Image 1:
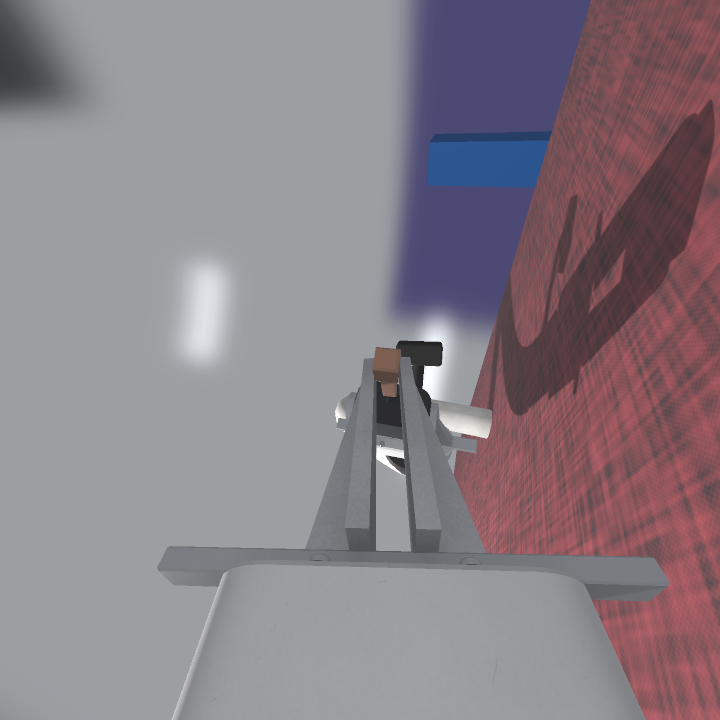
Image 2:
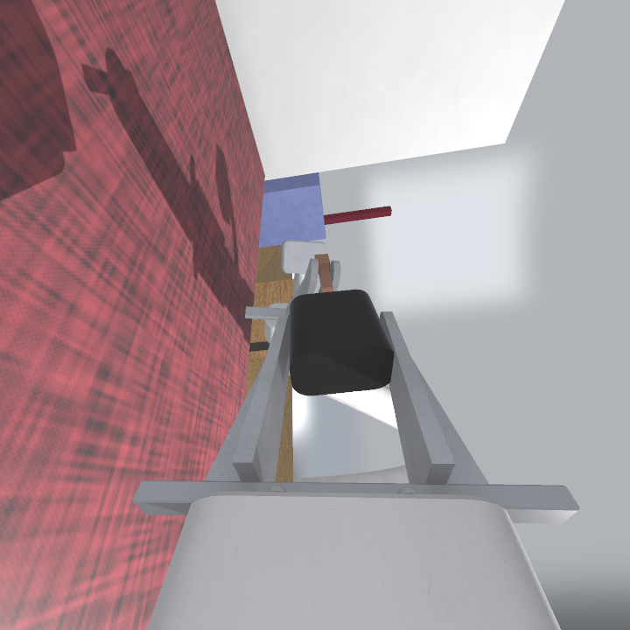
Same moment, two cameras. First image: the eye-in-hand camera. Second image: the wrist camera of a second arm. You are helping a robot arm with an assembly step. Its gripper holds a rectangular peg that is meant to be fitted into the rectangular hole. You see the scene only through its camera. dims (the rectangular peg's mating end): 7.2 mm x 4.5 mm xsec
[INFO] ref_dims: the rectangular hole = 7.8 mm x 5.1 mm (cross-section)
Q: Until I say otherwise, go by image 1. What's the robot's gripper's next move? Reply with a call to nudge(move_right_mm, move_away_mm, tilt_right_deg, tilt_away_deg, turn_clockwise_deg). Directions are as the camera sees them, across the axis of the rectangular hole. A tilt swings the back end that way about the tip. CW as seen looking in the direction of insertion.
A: nudge(1.6, 2.7, 0, 0, 2)

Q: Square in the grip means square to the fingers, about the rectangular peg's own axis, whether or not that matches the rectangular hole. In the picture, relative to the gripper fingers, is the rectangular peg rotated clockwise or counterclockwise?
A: It's rotated clockwise.

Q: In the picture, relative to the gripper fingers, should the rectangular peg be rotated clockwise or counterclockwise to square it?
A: It should be rotated counterclockwise.
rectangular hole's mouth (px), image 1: [393, 399]
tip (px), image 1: [389, 392]
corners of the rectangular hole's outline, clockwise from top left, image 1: [387, 394], [400, 396], [399, 404], [386, 402]
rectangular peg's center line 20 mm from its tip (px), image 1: [388, 380]
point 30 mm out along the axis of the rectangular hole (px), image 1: [392, 383]
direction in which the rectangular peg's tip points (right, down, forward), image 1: [0.12, 0.36, 0.92]
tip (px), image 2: [327, 290]
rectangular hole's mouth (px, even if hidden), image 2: [330, 306]
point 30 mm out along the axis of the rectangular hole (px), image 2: [324, 281]
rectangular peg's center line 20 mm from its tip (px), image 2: [324, 276]
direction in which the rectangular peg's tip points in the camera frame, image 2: [0.06, 0.58, -0.81]
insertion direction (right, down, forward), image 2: [0.06, 0.58, -0.81]
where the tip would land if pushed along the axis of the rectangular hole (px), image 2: [332, 311]
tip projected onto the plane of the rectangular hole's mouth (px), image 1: [390, 403]
